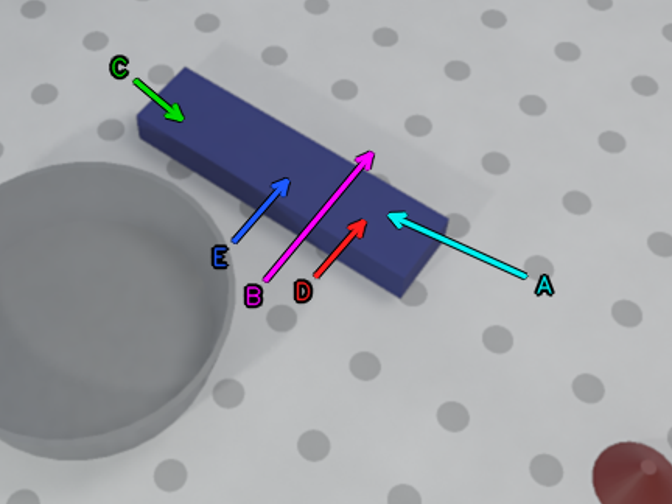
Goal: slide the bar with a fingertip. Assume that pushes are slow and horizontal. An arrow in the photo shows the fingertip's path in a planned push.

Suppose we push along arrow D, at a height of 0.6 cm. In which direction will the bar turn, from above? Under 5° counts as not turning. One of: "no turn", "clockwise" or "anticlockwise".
anticlockwise
